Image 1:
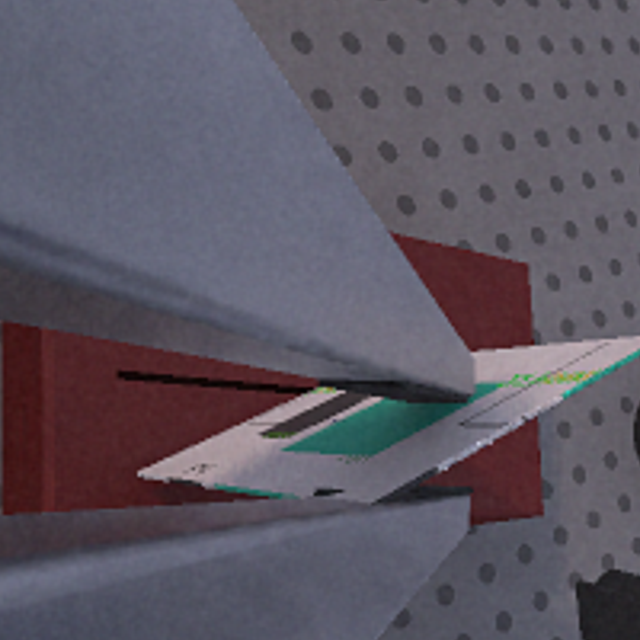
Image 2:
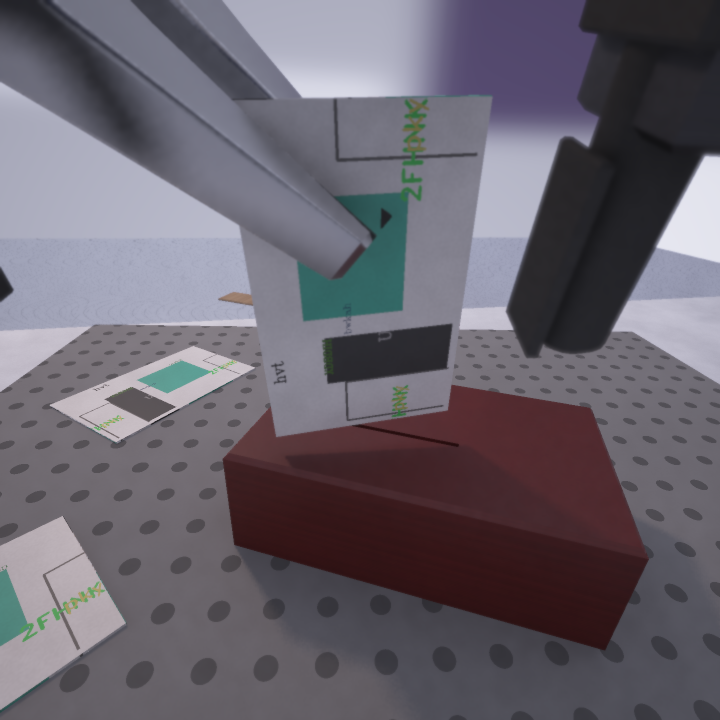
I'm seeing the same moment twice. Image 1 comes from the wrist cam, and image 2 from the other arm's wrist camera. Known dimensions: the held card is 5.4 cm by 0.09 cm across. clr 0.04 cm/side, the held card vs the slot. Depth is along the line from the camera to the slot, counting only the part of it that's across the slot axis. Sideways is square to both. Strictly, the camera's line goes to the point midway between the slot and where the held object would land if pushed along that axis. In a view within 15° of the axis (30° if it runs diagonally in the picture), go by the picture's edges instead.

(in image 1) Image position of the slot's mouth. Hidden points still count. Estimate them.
[262, 387]
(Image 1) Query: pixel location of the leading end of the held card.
[268, 413]
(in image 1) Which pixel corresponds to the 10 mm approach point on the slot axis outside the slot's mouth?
[283, 378]
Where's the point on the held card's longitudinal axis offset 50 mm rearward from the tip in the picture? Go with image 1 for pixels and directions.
[397, 412]
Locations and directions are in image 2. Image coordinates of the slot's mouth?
[374, 428]
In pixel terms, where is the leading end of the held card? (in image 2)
[364, 422]
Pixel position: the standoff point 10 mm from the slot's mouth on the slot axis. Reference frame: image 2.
[376, 402]
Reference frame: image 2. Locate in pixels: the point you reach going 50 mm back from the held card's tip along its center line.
[363, 271]
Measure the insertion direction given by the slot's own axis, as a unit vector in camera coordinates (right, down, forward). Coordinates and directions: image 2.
[-0.04, 0.90, 0.43]
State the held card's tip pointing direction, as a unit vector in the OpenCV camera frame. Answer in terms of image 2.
[0.00, 0.82, 0.57]
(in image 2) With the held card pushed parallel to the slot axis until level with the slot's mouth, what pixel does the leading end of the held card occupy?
[364, 439]
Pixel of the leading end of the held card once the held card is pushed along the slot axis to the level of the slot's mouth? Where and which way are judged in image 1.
[255, 418]
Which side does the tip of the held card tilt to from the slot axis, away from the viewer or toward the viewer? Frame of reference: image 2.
away
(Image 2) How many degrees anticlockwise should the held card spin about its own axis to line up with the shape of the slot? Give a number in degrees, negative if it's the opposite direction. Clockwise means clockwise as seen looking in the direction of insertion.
-28
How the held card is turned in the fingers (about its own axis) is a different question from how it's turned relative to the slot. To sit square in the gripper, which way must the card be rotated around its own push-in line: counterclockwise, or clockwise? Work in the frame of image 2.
It must be rotated clockwise, by 28 degrees.
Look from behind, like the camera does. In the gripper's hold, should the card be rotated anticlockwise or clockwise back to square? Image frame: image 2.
It should be rotated clockwise by 28 degrees.
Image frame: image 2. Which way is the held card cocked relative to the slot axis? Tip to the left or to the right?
right
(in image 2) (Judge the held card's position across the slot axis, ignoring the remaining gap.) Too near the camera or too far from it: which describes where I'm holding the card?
Too near the camera.
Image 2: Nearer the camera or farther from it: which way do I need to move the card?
Farther from it.
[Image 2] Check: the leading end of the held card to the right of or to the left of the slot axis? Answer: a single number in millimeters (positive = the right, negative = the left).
-3.2
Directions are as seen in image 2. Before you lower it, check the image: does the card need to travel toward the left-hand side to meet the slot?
No
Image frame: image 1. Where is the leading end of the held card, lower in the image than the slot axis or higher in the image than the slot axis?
lower
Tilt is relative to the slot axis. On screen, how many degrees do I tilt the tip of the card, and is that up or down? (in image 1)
8°, down
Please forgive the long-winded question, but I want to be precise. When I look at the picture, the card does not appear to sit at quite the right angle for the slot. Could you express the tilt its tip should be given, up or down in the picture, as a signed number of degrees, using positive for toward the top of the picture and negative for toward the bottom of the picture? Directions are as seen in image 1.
-8°
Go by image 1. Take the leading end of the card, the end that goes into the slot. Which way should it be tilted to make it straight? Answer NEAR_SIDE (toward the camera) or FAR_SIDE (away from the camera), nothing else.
NEAR_SIDE
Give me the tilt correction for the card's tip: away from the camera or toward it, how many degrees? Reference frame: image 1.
Toward the camera, 4°
